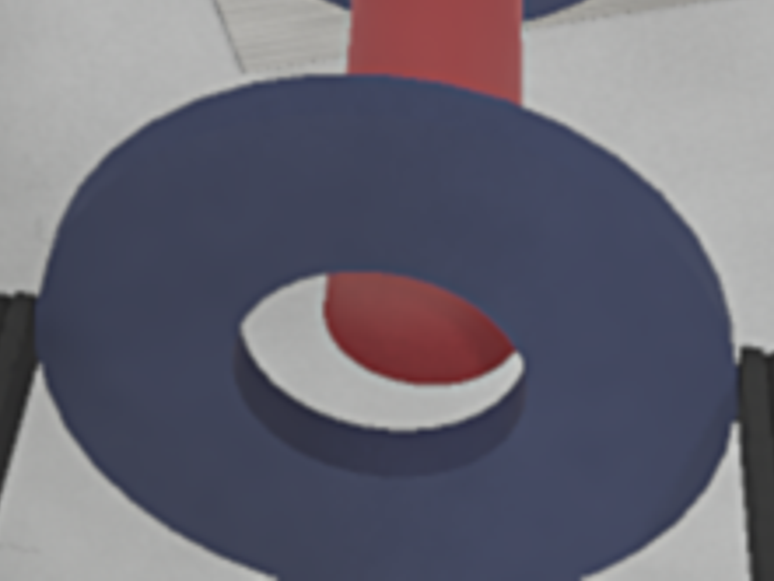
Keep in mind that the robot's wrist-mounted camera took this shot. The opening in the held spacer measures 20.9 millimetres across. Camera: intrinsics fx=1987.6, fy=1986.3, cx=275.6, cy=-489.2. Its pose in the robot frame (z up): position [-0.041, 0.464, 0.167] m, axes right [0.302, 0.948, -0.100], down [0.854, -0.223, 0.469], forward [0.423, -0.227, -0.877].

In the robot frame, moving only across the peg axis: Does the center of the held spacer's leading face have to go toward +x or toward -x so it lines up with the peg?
+x

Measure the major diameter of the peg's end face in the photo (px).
204 px

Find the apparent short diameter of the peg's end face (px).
140 px

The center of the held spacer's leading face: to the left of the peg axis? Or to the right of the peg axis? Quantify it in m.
left, 0.0029 m

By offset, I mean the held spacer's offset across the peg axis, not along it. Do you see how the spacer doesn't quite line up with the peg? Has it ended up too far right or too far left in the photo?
It's ended up too far left.

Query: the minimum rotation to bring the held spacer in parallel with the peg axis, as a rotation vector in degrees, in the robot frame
[-2, 1, 0]

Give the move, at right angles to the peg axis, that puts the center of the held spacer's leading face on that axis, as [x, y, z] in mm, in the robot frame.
[2.8, 2.2, 0.0]

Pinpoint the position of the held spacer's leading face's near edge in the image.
[395, 71]

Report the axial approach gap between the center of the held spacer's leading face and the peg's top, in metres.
0.0030 m

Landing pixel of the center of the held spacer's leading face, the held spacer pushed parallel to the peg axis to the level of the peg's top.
[385, 296]

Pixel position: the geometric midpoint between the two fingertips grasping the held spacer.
[380, 343]

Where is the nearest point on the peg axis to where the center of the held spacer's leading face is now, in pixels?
[422, 352]

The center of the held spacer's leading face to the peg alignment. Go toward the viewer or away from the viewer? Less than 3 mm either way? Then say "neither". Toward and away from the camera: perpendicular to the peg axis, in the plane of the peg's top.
neither

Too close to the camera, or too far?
Too close.

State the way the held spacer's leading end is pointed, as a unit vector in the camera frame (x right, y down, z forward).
[0.13, -0.46, 0.88]

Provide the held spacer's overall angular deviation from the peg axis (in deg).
2 degrees

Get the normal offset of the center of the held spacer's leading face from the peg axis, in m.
0.0035 m
